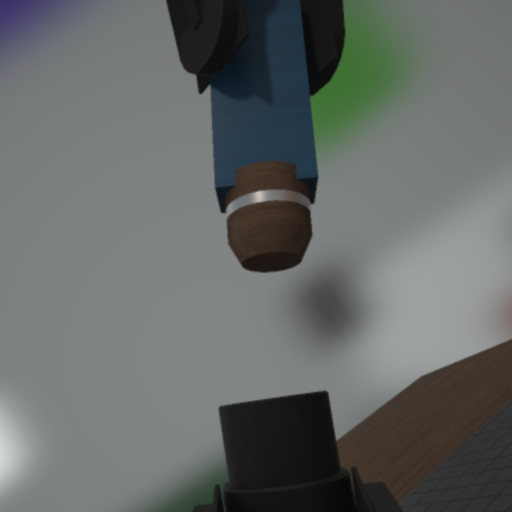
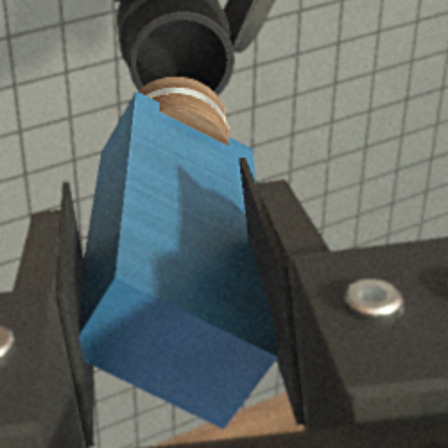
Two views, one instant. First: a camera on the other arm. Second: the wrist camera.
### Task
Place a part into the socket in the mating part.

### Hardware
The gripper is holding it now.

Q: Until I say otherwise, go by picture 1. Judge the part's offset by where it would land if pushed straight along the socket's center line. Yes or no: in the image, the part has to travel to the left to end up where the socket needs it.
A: Yes
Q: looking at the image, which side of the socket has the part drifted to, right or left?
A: right
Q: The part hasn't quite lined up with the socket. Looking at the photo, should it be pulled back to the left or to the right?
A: It should be pulled back to the left.
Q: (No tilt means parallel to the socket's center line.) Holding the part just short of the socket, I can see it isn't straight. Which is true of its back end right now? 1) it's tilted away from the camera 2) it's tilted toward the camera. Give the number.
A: 1
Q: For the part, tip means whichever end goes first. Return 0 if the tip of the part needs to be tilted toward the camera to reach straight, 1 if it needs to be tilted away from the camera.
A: 1
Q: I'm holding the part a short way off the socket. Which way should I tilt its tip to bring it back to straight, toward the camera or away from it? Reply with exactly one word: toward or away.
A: away
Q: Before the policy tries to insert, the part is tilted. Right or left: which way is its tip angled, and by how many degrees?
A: Left, 5 degrees
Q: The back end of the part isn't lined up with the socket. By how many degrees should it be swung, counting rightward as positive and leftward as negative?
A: -5°
